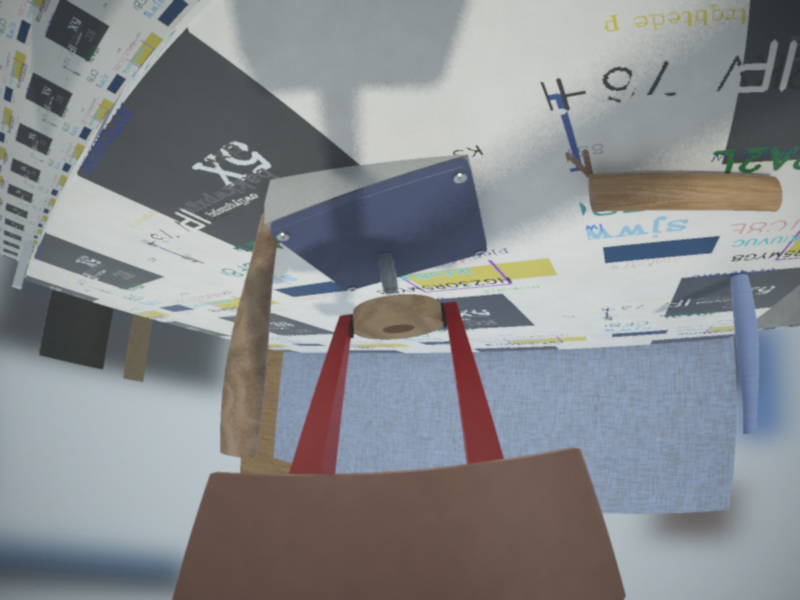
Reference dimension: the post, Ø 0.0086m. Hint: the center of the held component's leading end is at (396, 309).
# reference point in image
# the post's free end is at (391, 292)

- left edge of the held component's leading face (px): (353, 313)
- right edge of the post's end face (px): (397, 291)
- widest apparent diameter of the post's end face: 12 px
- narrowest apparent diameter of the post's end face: 4 px
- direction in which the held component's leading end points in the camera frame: [-0.09, -0.94, 0.32]
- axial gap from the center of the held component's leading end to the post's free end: 10.1 mm
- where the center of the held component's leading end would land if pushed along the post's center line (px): (393, 291)
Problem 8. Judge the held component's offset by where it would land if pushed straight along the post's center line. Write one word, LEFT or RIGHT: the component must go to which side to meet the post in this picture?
LEFT
